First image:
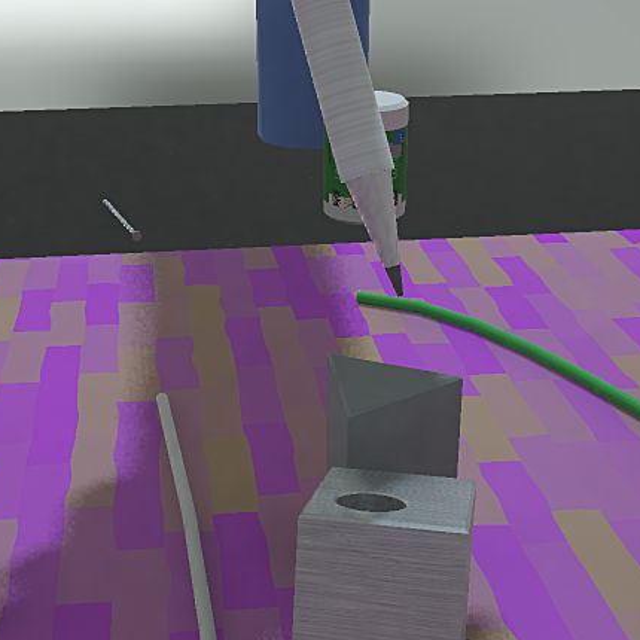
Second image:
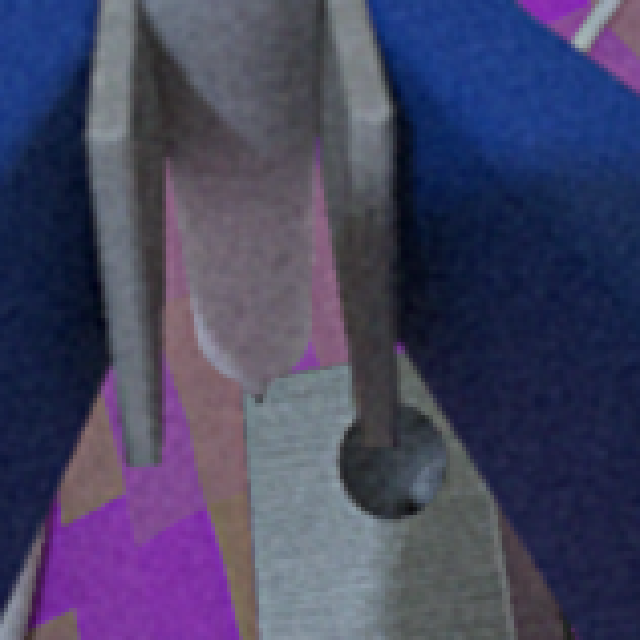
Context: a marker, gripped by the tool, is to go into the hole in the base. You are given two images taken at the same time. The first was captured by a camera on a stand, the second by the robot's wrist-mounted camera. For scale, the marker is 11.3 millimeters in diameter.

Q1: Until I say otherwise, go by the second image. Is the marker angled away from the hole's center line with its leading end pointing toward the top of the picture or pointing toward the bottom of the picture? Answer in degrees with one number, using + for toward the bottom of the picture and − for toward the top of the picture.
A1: +1
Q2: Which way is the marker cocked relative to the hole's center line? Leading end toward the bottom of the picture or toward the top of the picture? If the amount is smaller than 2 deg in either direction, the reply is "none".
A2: none
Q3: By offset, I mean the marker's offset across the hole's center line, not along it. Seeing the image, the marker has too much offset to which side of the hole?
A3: The left
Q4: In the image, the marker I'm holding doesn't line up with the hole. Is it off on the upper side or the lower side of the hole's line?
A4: lower
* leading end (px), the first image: (400, 295)
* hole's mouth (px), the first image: (370, 501)
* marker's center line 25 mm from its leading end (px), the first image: (368, 177)
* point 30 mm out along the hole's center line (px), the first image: (379, 360)
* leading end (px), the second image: (258, 396)
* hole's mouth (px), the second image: (390, 458)
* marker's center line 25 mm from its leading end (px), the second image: (253, 325)
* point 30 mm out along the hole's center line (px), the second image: (323, 406)
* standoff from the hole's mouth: 43.5 mm
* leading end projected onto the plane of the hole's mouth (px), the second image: (367, 473)
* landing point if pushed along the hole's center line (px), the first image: (388, 501)
